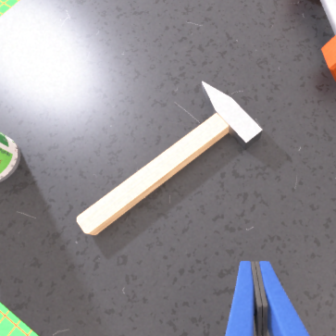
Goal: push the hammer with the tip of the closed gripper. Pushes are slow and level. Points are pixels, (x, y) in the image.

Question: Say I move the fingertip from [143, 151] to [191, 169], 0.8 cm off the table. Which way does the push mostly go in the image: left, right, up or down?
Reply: right

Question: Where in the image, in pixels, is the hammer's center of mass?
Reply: [223, 123]

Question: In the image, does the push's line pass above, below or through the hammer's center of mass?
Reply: Below it

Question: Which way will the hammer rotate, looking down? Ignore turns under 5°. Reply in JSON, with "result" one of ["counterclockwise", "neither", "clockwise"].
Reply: {"result": "counterclockwise"}
